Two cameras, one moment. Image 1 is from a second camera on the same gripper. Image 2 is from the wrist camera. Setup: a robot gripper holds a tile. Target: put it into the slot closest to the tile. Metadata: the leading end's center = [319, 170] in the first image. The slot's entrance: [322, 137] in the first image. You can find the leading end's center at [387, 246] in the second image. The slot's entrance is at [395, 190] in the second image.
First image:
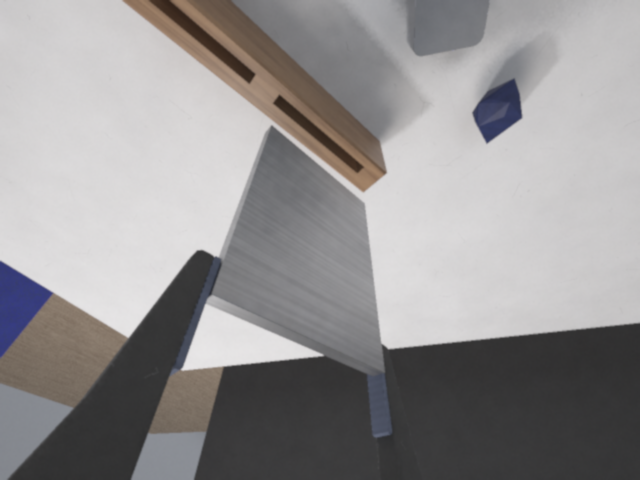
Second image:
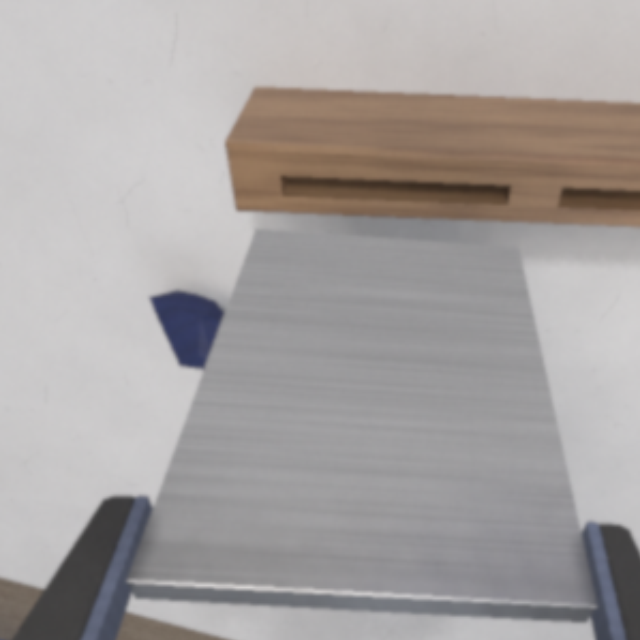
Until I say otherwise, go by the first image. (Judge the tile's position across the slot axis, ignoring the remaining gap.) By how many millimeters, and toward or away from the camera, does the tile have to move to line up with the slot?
2.0 mm toward the camera.
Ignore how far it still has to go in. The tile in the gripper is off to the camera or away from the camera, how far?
Away from the camera, 2.0 mm.
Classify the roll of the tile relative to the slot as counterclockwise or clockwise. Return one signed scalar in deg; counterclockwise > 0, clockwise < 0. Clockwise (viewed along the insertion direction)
-2
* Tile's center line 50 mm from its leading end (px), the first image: [314, 242]
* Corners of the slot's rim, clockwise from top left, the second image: [280, 175], [511, 185], [508, 205], [282, 196]
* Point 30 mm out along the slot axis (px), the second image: [392, 249]
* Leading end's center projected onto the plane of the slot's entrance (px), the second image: [391, 185]
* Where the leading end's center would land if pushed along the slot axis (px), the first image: [321, 140]
